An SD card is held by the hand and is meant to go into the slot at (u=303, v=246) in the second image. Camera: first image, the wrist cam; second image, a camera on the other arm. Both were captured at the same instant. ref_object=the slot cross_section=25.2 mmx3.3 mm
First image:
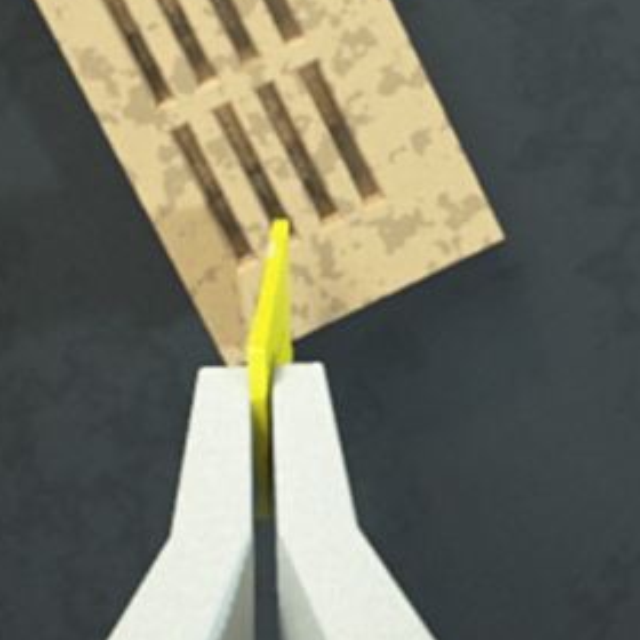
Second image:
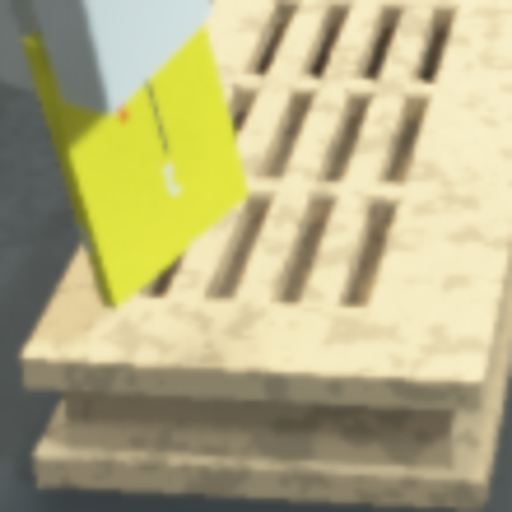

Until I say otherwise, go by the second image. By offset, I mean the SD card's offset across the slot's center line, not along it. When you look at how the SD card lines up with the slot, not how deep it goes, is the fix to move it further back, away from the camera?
Yes

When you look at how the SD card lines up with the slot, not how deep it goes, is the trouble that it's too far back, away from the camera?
No

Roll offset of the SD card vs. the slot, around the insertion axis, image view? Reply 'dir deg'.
cw 25.2

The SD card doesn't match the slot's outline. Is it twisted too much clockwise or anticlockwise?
clockwise

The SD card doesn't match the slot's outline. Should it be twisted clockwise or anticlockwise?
anticlockwise

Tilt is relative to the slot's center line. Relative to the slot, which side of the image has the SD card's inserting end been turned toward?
Right

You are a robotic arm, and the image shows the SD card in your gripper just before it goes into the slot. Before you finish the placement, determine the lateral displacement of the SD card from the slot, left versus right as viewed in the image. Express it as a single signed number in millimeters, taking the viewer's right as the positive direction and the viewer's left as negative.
-14 mm
